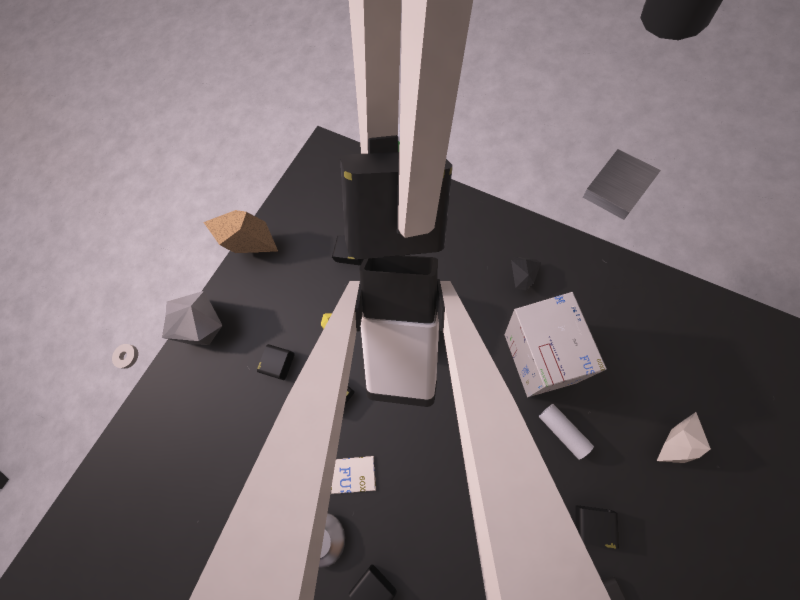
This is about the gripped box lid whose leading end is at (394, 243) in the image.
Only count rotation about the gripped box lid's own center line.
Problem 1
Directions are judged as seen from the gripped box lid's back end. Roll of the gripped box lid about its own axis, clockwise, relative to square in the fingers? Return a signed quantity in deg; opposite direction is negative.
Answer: 13
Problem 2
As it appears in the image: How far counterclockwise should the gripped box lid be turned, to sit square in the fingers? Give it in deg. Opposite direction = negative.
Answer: 13
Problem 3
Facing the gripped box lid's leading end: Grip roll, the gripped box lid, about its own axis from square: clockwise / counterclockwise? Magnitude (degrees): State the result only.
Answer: 13 deg counterclockwise
